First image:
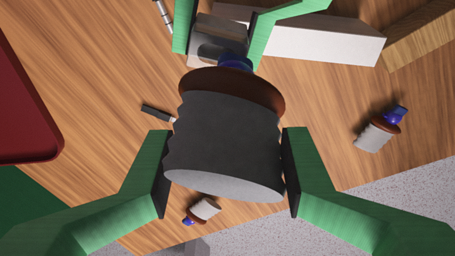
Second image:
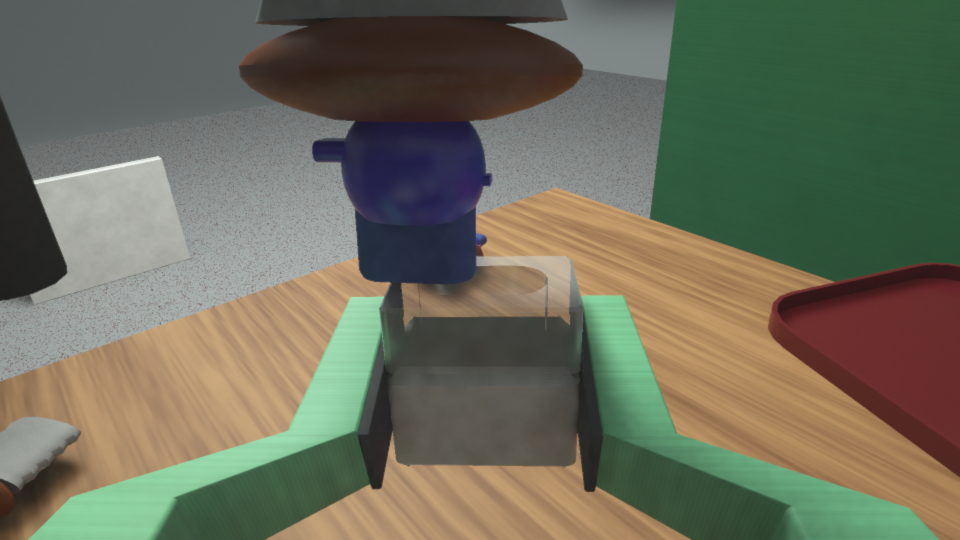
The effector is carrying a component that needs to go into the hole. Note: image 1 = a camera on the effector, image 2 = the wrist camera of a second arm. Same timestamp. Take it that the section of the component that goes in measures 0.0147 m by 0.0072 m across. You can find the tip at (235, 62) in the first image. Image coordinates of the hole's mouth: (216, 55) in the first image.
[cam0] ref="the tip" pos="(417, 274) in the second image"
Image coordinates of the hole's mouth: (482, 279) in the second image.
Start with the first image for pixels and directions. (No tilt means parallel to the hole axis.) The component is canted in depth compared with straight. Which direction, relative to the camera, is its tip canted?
Toward the camera
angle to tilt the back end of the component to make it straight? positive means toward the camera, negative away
+6°
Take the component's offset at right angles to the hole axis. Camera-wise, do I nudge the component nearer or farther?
nearer
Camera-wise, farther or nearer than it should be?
Farther
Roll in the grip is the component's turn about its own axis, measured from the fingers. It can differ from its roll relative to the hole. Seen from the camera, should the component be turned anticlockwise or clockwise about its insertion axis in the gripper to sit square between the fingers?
Anticlockwise
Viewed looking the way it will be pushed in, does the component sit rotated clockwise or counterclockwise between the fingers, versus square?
clockwise
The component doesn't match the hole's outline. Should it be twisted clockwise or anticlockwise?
anticlockwise
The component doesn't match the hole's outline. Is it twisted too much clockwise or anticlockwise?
clockwise
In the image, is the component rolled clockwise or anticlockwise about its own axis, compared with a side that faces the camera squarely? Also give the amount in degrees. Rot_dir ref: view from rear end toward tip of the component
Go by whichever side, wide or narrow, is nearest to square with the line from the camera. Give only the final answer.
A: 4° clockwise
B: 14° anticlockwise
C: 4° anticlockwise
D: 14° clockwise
D
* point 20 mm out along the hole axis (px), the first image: (213, 80)
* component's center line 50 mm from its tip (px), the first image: (227, 157)
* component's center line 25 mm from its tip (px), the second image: (410, 62)
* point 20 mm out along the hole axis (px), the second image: (477, 115)
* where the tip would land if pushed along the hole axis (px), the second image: (418, 278)
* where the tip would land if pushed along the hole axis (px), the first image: (235, 61)
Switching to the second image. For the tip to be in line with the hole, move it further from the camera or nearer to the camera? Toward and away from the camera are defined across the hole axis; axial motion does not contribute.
nearer
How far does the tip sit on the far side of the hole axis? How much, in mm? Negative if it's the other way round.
1.4
